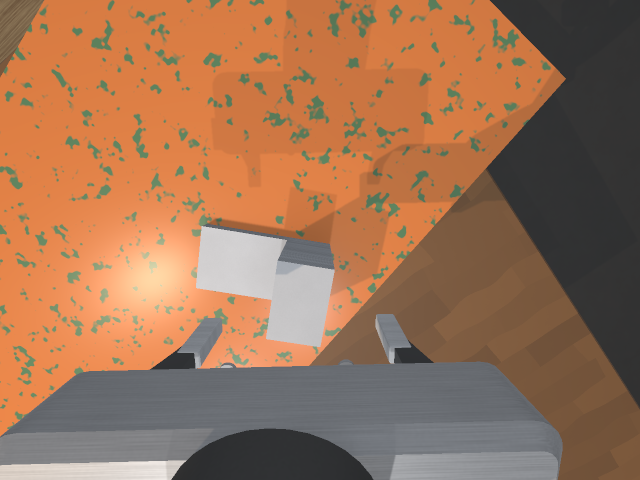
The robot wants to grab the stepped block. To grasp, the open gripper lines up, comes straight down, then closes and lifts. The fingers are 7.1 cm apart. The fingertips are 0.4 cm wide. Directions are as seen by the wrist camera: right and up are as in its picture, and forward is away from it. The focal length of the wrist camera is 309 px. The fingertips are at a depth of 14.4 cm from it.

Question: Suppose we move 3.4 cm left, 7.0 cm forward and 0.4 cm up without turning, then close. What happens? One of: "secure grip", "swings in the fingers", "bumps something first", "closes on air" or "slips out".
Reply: bumps something first

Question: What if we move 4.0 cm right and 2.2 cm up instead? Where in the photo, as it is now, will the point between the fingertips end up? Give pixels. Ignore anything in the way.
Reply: (386, 276)

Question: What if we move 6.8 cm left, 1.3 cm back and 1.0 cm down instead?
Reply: (135, 355)
